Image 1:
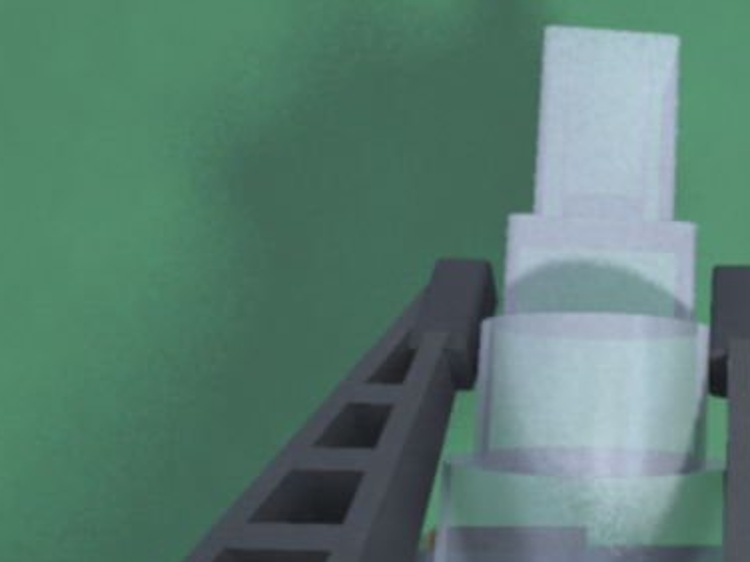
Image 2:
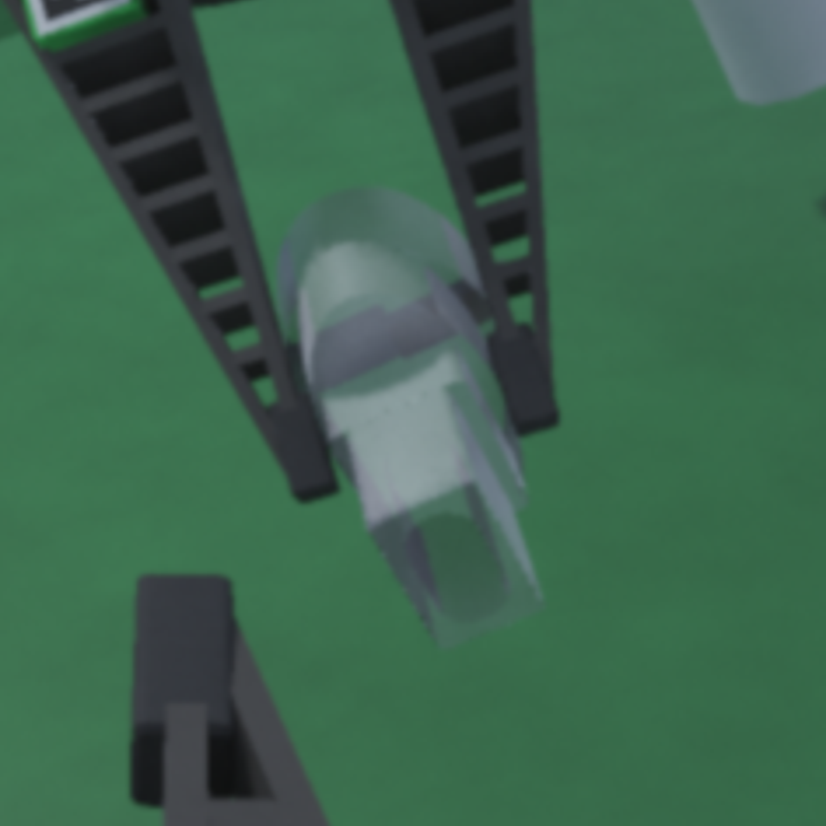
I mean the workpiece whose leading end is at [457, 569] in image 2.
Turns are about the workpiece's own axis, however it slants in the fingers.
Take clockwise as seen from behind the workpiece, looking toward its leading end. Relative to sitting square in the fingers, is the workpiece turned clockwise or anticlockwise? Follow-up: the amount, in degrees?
Clockwise, 9 degrees
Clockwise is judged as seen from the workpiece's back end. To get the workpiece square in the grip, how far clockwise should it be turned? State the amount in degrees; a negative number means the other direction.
-9
